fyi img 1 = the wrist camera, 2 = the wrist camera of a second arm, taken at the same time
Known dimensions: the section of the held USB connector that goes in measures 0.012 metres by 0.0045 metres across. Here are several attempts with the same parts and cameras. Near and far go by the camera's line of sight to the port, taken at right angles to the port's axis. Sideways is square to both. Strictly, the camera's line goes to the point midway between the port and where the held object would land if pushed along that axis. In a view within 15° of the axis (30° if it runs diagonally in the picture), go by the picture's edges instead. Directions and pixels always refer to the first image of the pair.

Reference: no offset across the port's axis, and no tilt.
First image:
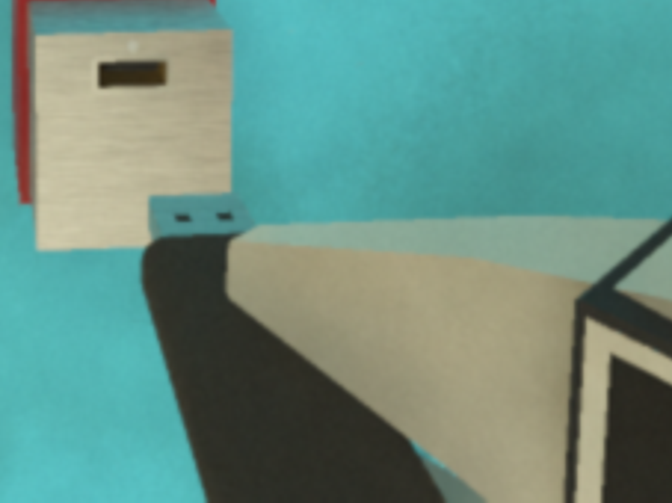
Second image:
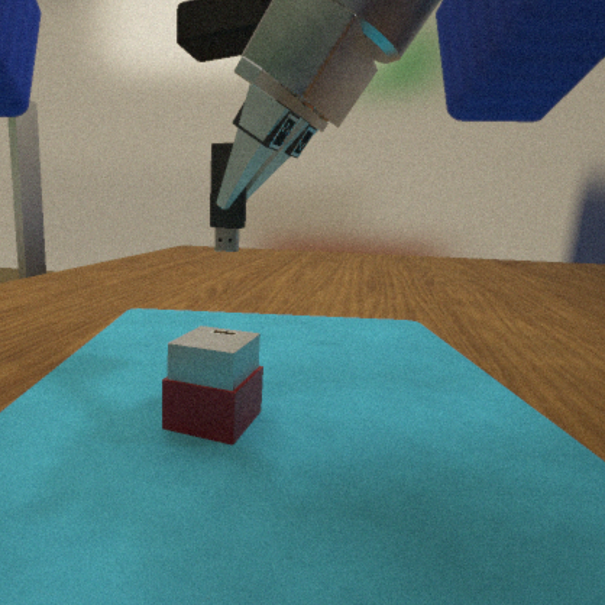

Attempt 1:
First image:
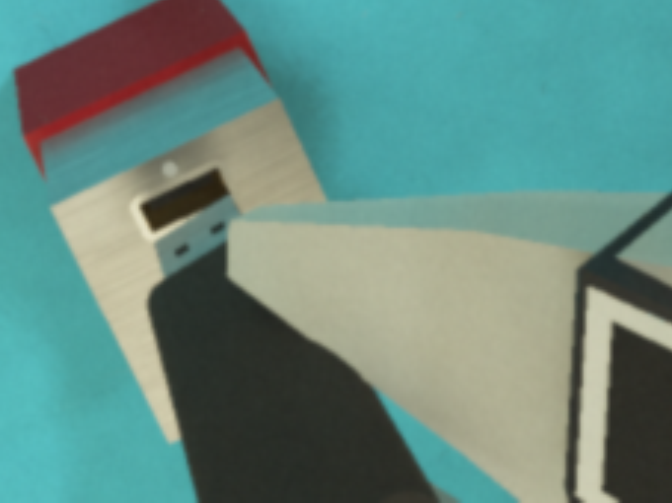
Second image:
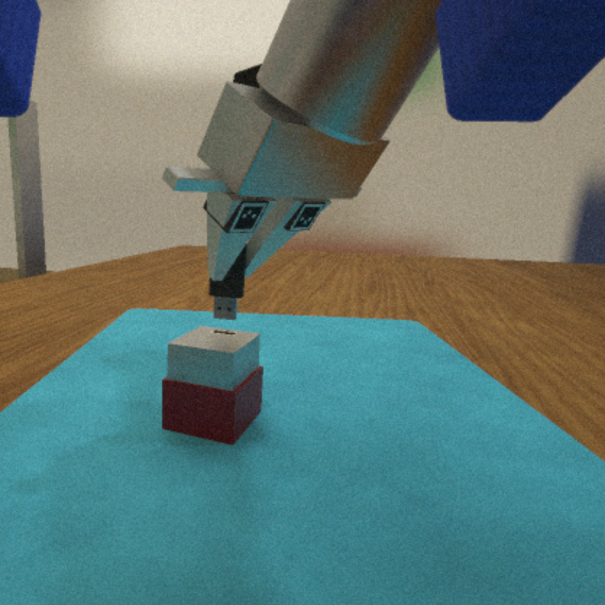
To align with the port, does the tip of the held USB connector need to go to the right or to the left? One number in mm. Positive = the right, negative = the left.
-0.2

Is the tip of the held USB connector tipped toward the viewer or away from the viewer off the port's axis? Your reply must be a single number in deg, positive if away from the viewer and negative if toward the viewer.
5.0

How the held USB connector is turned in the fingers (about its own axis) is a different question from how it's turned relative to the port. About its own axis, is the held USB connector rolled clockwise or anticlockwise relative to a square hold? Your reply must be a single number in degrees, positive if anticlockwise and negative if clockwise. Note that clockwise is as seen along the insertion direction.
31.2

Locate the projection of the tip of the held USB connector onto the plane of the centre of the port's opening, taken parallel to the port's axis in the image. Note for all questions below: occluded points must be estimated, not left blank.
[185, 199]

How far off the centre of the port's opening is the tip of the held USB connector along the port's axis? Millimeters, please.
7.7 mm

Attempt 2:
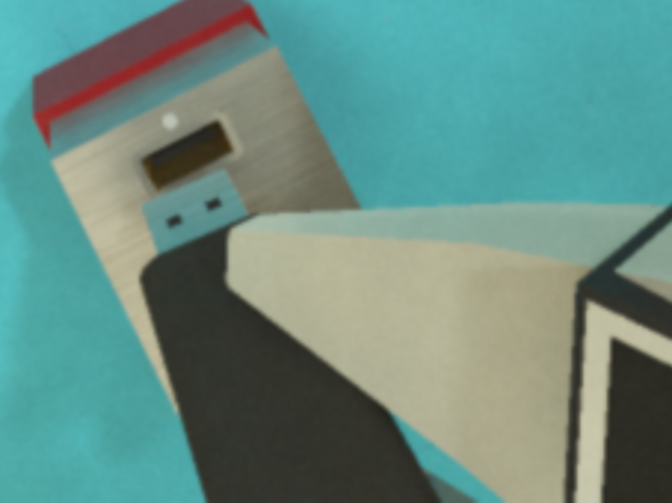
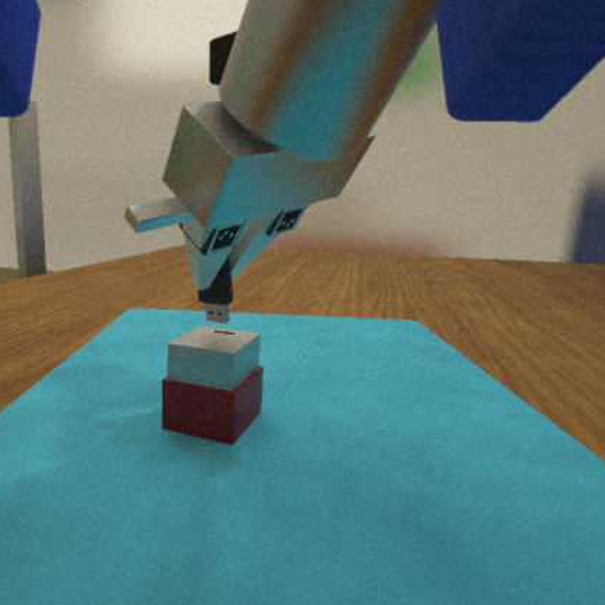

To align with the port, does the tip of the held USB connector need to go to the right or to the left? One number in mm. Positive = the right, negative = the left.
2.4

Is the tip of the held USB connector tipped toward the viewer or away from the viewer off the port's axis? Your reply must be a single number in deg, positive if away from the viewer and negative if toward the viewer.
-15.9

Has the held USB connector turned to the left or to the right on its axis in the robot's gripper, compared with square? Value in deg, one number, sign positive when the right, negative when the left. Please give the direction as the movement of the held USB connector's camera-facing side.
-22.9

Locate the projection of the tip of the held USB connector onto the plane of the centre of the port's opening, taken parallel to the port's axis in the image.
[180, 180]

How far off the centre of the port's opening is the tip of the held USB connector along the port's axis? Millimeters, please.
6.8 mm

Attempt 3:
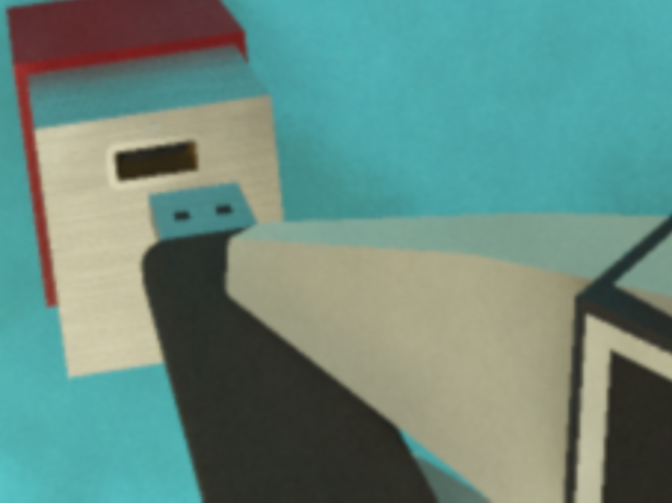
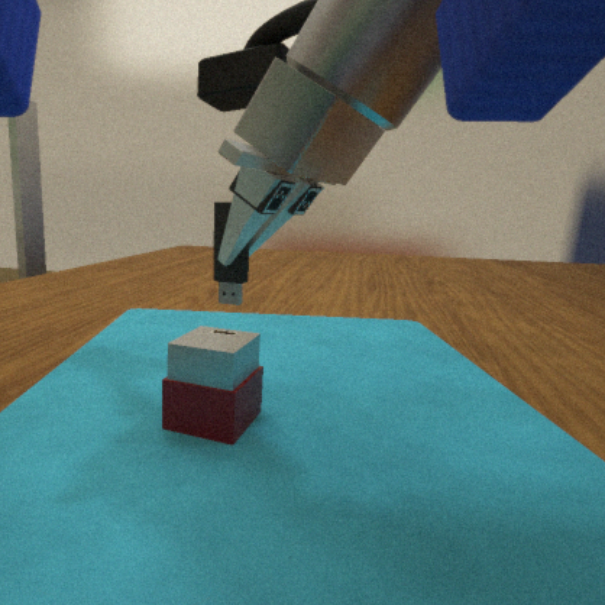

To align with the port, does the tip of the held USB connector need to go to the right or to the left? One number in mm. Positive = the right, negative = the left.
-2.6

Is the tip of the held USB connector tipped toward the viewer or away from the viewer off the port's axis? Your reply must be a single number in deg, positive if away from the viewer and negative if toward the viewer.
-1.2

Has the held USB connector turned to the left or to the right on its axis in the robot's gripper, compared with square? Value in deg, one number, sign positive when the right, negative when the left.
-6.8

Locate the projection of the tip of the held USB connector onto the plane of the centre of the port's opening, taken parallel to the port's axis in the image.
[168, 142]

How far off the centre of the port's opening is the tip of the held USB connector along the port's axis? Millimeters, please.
15.7 mm
